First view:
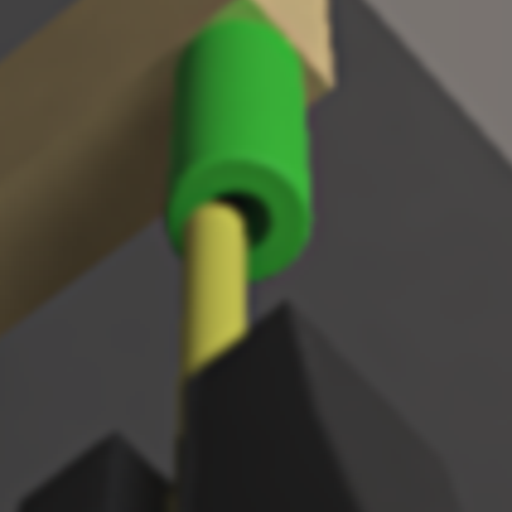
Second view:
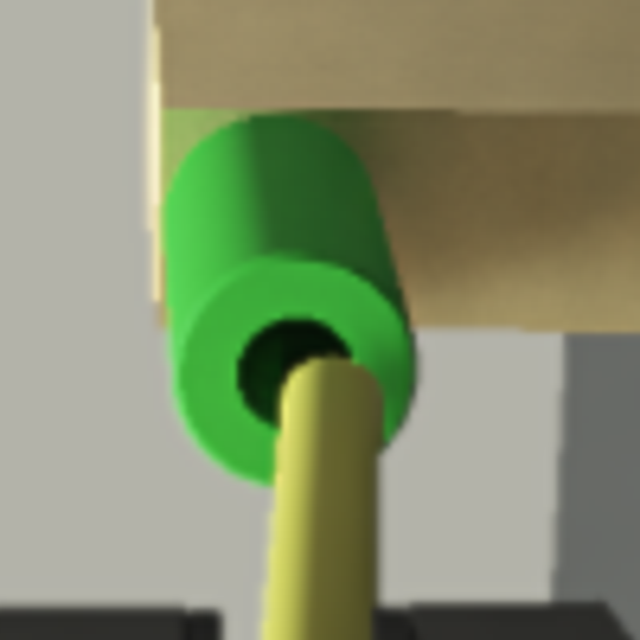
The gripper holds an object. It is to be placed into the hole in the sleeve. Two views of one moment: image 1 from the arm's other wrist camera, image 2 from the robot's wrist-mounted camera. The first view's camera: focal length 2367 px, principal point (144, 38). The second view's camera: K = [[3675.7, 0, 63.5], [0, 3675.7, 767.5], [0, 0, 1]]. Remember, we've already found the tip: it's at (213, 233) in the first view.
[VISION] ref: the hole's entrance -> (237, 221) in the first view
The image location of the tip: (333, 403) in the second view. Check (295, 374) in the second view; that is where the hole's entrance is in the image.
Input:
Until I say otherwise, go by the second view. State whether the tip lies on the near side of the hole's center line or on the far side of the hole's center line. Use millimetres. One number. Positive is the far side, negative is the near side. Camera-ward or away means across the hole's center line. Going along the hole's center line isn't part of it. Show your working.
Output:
The second view: tip at (333, 403), hole at (295, 374)
The first view: tip at (213, 233), hole at (237, 221)
Let g be the gap along the axis, d the offset away from the second view's camera, and s the offset to the right in the second view
s ≈ 1.6 mm
In the second view it looks 1.8 mm out along the axis: 0.29 g + 0.96 d - 0.01 s = 1.8
In the first view it looks 1.1 mm out along the axis: 0.45 g - 0.55 d + 0.7 s = 1.1
Solving: g = 1.7 mm, d = 1.4 mm
So: 1.4
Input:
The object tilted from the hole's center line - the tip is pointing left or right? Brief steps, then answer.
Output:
Tip at (333, 403)
20 mm back along its center line: (324, 560)
If it were straight, that would be at (357, 531)
The difference has a component of 37.6 px left
At about 21.67 px/mm, that's 37.6 / 21.67 = 1.7 mm
Its tail end leans asin(1.7 / 20) = 5° that way, so its tip points right
So: right
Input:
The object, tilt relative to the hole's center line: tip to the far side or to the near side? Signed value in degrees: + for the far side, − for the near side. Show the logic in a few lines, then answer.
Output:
Tip at (333, 403)
20 mm back along its center line: (324, 560)
If it were straight, that would be at (357, 531)
The difference has a component of 23.1 px to the far side
At about 20.35 px/mm, that's 23.1 / 20.35 = 1.1 mm
Its tail end leans asin(1.1 / 20) = 3° that way, so its tip points to the near side
So: -3
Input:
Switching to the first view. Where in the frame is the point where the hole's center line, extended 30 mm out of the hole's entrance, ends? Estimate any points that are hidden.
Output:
(236, 398)
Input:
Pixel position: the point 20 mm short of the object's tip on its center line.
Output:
(212, 324)
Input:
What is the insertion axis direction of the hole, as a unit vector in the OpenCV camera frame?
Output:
[0.04, -0.38, 0.93]
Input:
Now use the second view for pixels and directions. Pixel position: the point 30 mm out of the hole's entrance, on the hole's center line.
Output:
(328, 571)
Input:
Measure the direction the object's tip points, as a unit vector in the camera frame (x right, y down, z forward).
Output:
[0.08, -0.45, 0.89]
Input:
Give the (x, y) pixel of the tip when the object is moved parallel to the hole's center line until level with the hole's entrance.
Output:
(331, 394)
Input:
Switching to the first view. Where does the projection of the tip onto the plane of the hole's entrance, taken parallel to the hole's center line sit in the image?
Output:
(213, 225)
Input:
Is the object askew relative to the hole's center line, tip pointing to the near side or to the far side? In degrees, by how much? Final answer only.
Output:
far side, 6°
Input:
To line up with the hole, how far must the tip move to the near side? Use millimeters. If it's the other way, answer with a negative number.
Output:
0.4
